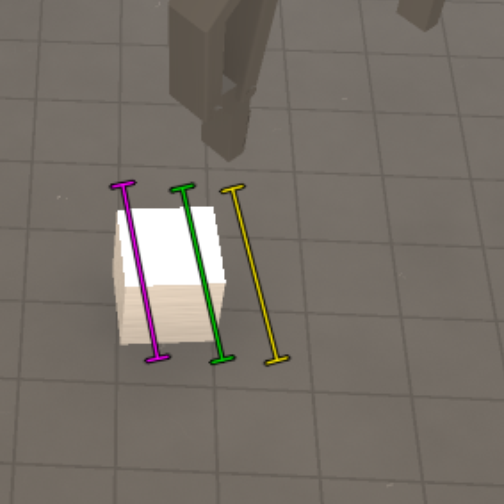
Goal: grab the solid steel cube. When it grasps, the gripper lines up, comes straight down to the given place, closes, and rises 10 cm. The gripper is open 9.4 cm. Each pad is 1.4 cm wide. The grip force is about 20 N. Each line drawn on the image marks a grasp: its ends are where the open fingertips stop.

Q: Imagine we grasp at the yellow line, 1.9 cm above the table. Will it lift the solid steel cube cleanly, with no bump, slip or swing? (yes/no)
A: no
